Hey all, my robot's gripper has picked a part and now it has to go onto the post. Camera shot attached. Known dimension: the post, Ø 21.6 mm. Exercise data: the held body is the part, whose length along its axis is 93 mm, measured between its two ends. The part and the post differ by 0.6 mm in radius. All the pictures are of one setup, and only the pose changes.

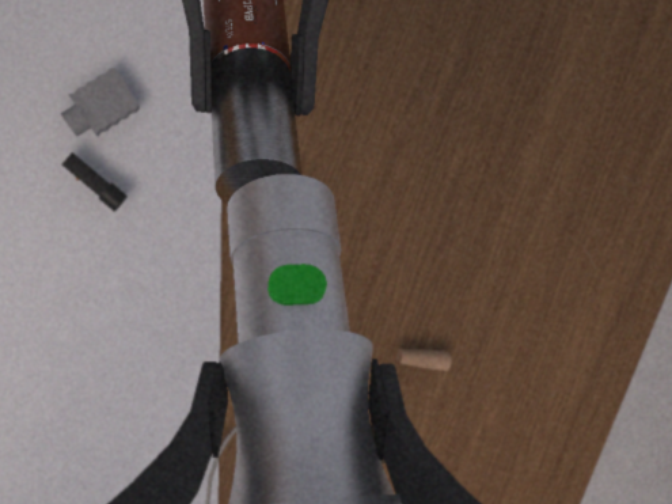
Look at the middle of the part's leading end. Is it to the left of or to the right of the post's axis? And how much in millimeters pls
5 mm right
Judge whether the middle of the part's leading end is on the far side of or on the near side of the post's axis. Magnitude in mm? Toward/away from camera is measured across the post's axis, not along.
2 mm to the far side
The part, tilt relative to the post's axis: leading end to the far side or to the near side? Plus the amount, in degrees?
0°
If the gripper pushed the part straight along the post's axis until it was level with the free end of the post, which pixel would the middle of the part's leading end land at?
(279, 189)
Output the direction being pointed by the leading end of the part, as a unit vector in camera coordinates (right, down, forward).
[-0.09, -0.93, 0.35]

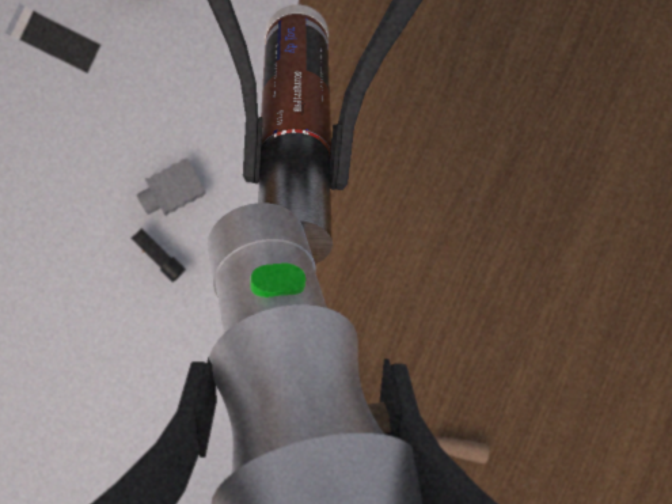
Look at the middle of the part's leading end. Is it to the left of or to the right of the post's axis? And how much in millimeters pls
10 mm left
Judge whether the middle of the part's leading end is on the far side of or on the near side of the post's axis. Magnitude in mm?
5 mm to the near side
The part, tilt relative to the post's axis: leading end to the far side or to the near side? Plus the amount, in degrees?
10° to the far side
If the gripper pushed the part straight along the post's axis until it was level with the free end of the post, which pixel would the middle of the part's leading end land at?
(256, 231)
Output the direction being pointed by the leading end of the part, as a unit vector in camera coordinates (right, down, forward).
[-0.20, -0.75, 0.63]

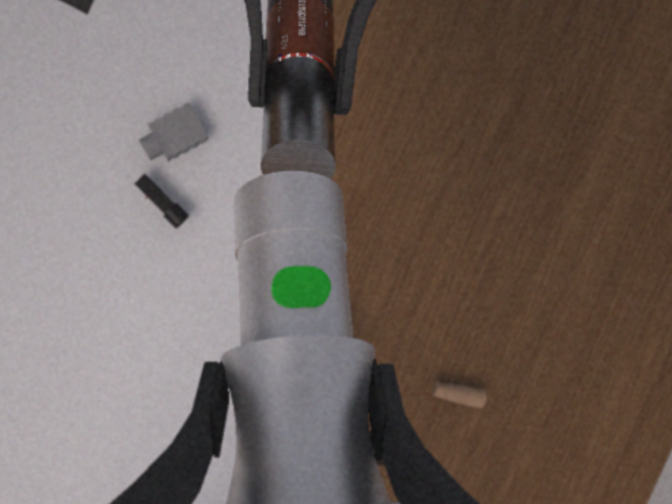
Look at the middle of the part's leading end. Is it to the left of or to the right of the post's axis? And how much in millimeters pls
2 mm left
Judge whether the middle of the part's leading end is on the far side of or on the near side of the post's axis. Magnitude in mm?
17 mm to the near side
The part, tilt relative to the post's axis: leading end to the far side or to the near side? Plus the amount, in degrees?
10° to the near side
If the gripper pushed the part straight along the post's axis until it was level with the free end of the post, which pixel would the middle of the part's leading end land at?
(289, 122)
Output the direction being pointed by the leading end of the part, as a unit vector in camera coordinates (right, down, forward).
[-0.06, -0.95, 0.29]

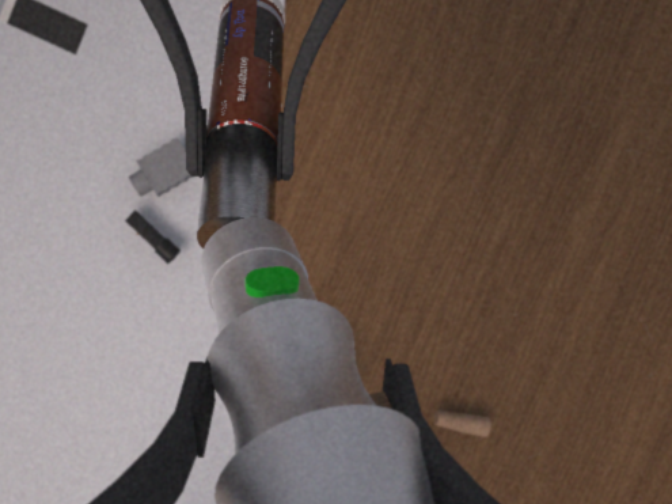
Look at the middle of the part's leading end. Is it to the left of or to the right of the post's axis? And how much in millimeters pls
4 mm right
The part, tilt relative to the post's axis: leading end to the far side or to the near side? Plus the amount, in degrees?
22° to the far side
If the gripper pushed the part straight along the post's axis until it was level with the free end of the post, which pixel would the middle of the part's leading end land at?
(249, 241)
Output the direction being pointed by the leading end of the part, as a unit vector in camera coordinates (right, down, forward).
[-0.25, -0.66, 0.71]

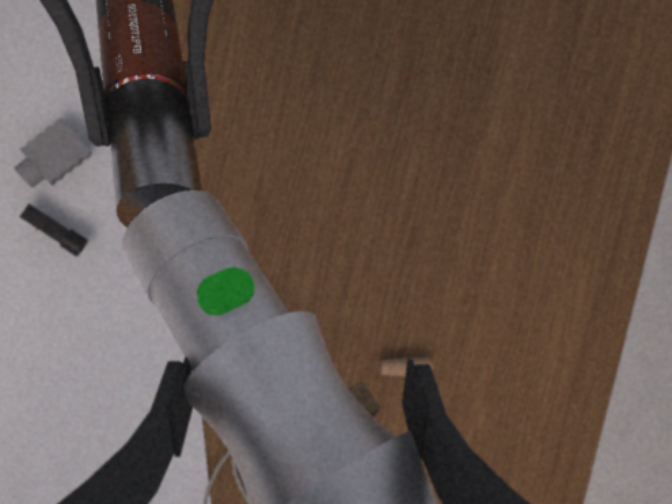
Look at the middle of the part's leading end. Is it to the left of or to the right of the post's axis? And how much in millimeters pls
2 mm right
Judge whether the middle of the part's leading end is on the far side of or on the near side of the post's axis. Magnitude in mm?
1 mm to the near side
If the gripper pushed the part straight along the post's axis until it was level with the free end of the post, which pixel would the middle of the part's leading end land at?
(170, 209)
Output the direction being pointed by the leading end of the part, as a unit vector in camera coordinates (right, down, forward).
[-0.52, -0.79, 0.32]
